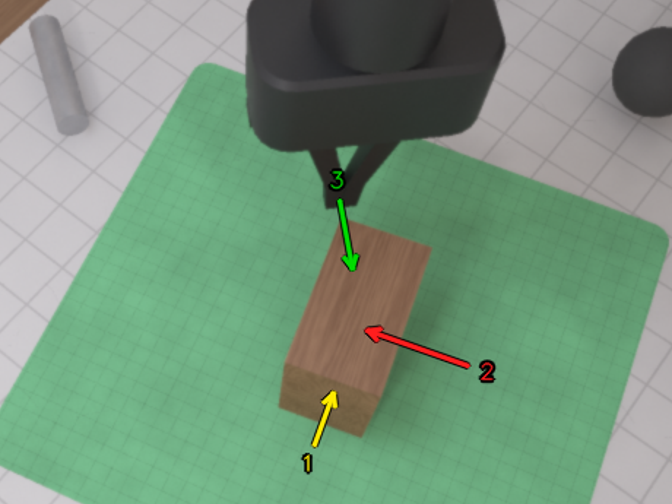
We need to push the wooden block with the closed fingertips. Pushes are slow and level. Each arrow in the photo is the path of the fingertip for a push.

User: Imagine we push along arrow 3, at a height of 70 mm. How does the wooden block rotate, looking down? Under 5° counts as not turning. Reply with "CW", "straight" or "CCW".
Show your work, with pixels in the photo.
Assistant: The push goes from [339, 200] to [352, 268].
In the photo, it goes mostly down.
The center of mass is at [351, 331]. Projected to the push's height, it's at [358, 309].
The push's line passes through the center of mass.
Pushing down, through the center of mass, slides it with almost no turn.
Answer: straight
